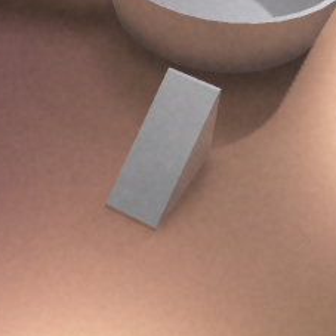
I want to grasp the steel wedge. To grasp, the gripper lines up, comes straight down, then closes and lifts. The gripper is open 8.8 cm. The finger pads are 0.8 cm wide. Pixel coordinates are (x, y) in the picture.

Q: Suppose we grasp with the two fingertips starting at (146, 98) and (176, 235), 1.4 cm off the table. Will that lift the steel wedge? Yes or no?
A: No
